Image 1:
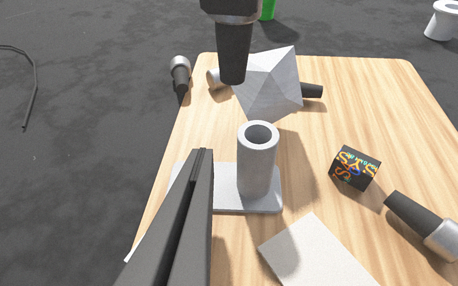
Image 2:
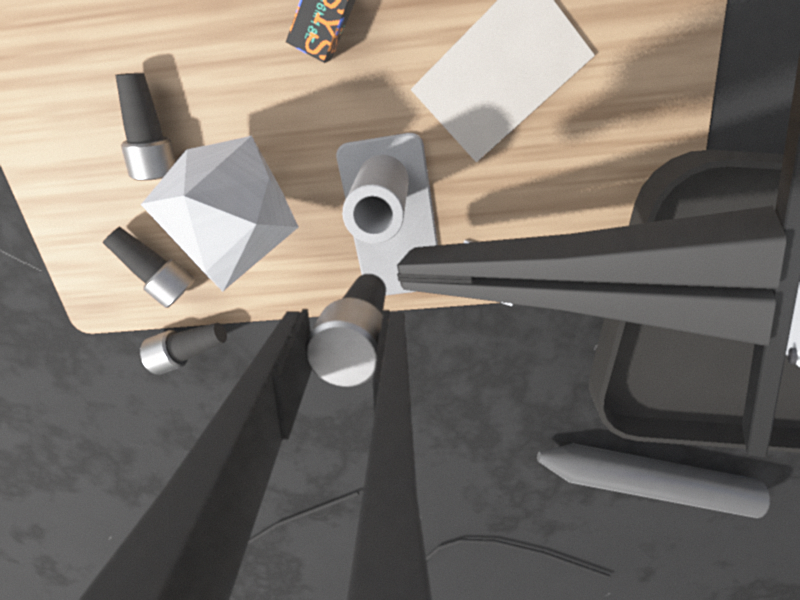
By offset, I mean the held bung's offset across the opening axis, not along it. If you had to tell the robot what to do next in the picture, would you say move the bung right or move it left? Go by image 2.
I'd say move it left.
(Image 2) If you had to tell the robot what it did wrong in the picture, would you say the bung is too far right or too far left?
I'd say it's too far right.
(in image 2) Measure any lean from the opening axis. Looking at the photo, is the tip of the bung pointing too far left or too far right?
It's pointing too far right.
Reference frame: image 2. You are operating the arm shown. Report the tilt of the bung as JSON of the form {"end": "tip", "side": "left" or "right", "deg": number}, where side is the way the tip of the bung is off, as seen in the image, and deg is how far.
{"end": "tip", "side": "right", "deg": 5}
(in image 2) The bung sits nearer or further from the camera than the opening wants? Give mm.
Further, 12 mm.
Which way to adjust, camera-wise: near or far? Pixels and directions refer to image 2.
Near.
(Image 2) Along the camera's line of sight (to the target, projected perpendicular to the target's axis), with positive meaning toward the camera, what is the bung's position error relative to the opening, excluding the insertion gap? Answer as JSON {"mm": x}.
{"mm": -12}
